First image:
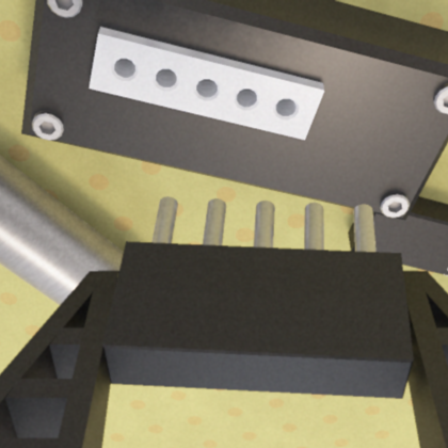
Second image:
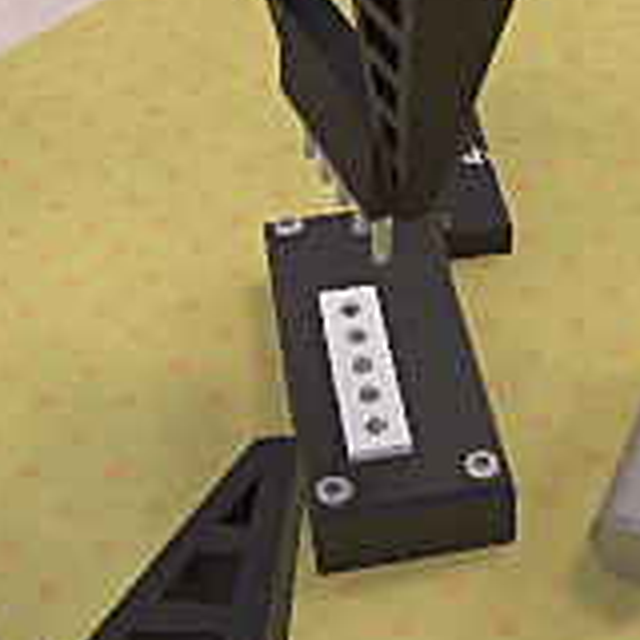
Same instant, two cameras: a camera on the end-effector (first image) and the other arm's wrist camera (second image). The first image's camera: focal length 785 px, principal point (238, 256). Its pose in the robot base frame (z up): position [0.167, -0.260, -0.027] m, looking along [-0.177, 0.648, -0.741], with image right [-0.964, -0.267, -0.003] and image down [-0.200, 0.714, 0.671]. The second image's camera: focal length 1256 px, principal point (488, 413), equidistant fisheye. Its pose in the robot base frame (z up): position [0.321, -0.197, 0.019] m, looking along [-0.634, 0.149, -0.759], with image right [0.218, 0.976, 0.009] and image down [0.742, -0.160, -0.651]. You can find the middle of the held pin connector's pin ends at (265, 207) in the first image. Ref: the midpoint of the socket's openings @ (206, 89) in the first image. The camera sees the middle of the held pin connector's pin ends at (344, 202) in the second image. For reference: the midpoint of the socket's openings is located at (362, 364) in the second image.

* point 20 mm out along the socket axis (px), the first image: (202, 148)
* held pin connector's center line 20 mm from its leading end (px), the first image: (260, 299)
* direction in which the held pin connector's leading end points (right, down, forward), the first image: [0.06, -0.72, 0.69]
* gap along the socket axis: 32.1 mm
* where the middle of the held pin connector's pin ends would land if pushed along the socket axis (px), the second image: (355, 324)
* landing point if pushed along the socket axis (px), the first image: (261, 104)
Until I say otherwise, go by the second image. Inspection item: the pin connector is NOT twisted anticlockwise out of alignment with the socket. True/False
False
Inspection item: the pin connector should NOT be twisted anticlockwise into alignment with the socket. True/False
True
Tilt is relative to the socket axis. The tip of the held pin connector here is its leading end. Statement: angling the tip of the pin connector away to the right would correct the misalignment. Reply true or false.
true
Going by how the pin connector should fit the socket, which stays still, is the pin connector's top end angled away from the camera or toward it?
The top end is angled 2 degrees toward the camera.
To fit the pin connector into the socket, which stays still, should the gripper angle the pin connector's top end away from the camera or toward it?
Angle the top end 2 degrees away from the camera.
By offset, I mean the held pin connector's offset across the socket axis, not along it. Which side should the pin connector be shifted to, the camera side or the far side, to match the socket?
The camera side, 11.1 mm.
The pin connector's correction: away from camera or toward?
Toward the camera.
